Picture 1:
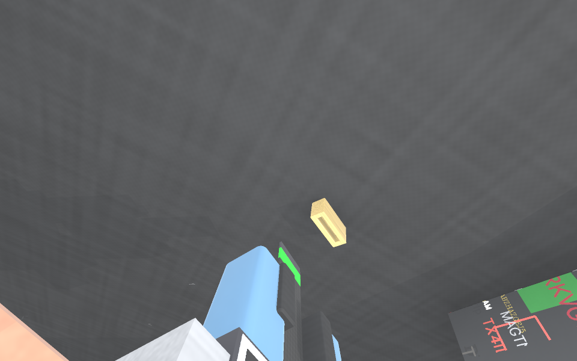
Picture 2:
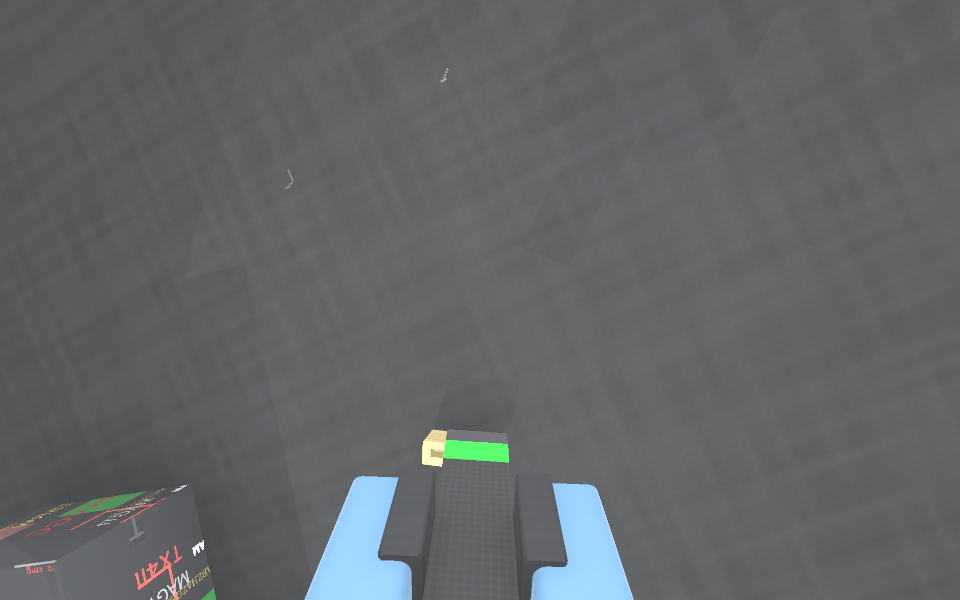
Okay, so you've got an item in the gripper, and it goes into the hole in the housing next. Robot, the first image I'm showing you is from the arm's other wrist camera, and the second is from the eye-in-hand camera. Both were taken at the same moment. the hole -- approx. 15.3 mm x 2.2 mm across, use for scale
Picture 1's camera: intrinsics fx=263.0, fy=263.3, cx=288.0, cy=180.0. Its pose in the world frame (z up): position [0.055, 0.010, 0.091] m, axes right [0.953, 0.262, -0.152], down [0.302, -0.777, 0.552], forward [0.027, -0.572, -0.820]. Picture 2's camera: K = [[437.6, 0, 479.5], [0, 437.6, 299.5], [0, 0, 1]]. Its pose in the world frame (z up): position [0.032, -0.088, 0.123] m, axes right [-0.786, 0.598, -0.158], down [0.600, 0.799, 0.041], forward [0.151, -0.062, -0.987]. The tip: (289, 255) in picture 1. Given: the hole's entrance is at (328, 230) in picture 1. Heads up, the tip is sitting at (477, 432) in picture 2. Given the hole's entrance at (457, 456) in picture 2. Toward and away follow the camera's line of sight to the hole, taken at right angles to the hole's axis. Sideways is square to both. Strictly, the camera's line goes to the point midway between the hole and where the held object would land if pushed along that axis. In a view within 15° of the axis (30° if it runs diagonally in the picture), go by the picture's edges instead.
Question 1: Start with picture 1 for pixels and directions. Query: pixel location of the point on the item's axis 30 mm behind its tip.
(288, 318)
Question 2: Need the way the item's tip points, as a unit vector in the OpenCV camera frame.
[0.01, -0.31, 0.95]
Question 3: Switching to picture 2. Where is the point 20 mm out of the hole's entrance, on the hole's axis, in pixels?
(439, 491)
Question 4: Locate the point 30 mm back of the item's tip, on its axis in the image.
(473, 540)
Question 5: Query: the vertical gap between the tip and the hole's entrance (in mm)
15 mm
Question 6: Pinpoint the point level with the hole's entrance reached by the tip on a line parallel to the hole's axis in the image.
(486, 413)
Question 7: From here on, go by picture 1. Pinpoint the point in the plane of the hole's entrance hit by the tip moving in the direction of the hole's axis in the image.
(295, 228)
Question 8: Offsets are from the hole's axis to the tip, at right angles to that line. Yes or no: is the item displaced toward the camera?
No
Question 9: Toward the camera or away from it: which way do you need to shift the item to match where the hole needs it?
Toward
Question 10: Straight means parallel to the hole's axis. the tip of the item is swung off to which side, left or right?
left
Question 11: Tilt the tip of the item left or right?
Right
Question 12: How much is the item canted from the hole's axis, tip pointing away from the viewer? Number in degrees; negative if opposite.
16
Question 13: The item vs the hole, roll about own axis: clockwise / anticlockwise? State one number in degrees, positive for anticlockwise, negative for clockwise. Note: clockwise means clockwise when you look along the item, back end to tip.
-2
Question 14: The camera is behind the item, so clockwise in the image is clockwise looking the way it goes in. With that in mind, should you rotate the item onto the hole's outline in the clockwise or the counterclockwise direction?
Rotate it in the counterclockwise direction.
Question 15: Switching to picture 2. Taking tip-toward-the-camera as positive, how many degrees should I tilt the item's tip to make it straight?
-11 degrees
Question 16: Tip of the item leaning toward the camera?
Yes
